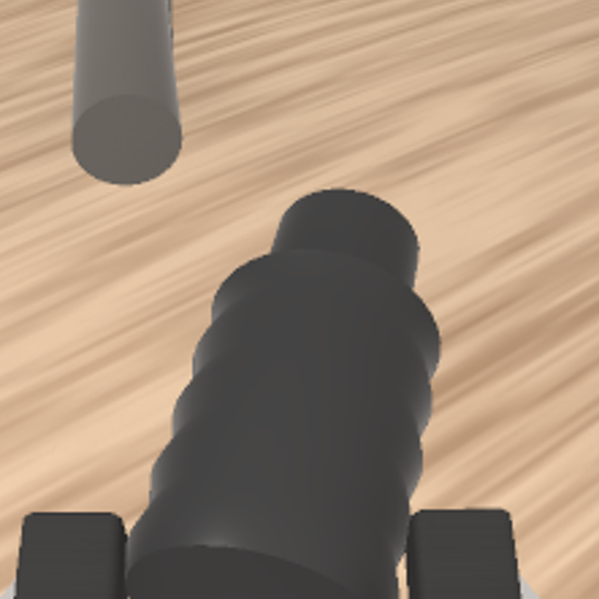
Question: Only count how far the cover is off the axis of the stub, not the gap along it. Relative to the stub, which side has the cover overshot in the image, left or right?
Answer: Right

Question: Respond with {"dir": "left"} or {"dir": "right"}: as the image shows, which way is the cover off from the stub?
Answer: {"dir": "right"}

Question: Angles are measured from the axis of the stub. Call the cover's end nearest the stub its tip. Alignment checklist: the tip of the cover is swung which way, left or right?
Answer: right

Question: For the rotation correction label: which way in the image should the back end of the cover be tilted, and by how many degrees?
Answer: Right, 19.8°

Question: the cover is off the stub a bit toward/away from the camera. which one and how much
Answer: away, 15.4 mm

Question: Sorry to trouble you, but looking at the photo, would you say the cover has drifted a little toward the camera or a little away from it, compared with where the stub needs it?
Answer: away
